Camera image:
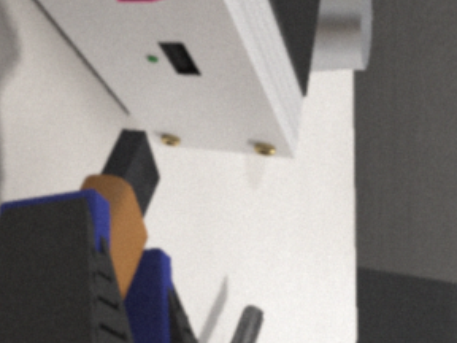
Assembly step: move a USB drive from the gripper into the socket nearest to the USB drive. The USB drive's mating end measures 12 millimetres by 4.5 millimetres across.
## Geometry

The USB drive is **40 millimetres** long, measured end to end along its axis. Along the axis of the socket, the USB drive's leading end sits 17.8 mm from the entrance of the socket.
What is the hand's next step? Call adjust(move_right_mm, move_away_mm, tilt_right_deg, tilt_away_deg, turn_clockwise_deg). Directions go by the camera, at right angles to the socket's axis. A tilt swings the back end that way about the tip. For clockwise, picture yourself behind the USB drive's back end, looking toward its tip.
adjust(2.7, -3.1, 8, 20, 0)
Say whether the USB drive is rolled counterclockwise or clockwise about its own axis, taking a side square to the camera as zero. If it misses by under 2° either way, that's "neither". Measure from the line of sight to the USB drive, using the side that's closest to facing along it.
counterclockwise
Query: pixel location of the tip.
(142, 153)
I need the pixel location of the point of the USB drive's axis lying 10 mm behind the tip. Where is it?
(122, 197)
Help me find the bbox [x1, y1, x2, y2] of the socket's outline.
[156, 41, 202, 76]
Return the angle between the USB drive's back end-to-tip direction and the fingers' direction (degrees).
26°
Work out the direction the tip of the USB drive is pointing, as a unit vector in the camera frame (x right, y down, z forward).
[0.37, -0.64, 0.68]
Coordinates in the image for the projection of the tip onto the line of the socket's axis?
(158, 151)
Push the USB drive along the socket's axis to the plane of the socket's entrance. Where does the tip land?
(163, 63)
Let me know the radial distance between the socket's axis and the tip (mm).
4.1 mm
